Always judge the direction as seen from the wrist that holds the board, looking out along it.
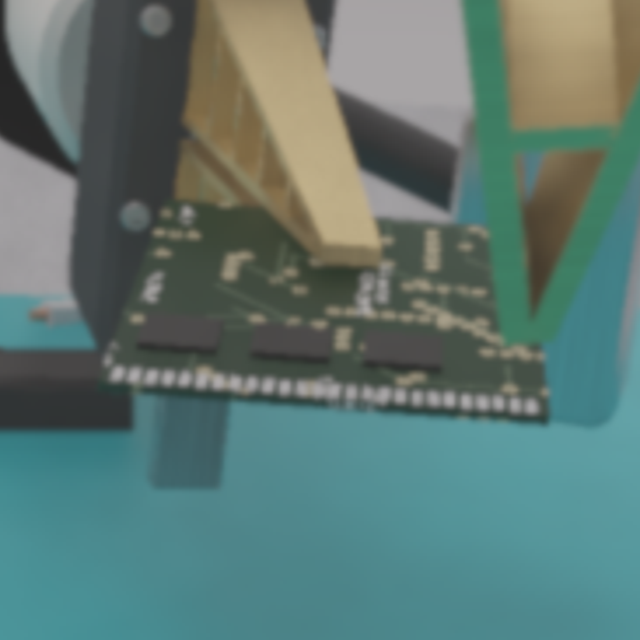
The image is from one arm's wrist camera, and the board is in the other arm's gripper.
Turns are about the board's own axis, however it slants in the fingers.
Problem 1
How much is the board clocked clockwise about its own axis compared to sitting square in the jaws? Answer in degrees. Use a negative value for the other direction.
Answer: 5

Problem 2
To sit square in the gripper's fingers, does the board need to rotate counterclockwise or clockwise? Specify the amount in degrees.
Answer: Counterclockwise, 5°
